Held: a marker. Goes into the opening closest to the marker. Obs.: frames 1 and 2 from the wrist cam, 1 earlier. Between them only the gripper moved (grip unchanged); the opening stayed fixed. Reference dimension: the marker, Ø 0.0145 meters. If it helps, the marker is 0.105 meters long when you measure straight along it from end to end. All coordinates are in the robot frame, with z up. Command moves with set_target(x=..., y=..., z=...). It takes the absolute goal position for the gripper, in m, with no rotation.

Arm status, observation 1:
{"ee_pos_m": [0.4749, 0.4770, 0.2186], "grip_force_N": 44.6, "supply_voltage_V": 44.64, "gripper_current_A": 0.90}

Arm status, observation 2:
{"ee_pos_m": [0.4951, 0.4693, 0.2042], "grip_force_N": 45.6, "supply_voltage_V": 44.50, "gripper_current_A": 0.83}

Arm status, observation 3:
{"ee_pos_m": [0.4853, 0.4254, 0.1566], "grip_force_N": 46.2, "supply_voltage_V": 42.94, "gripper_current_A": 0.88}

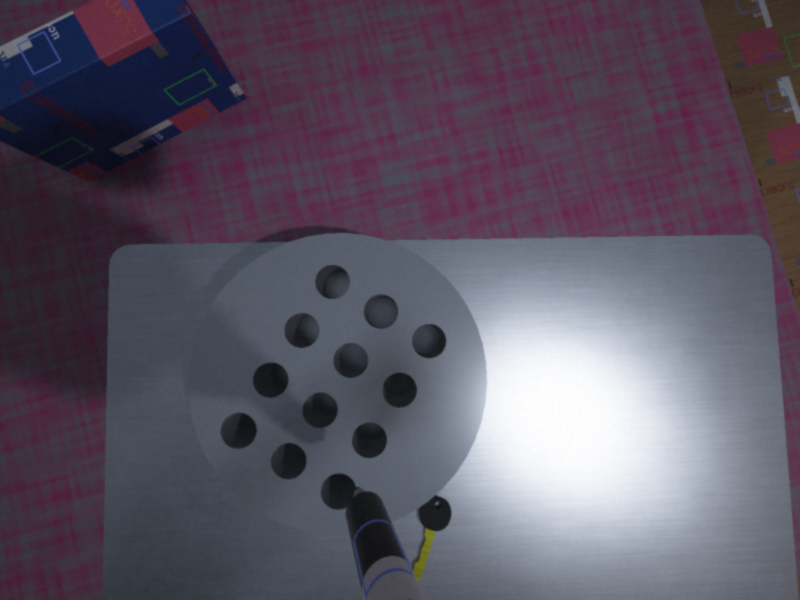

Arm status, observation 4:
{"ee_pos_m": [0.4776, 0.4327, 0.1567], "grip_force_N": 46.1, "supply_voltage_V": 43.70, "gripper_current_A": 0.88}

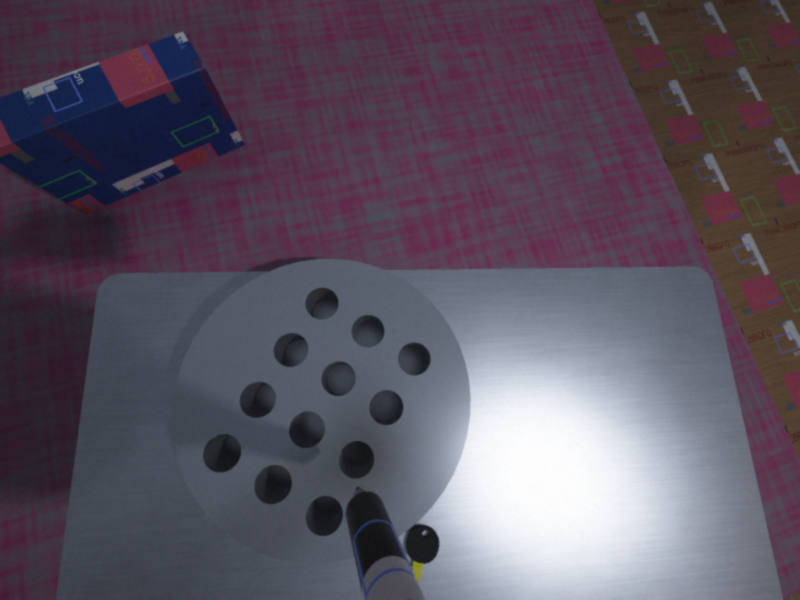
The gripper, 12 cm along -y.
set_target(x=0.4776, y=0.3127, z=0.1567)
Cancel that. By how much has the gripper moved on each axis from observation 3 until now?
[-0.0077, 0.0073, 0.0001]
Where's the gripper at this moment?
[0.4776, 0.4327, 0.1567]
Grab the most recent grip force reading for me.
46.1 N
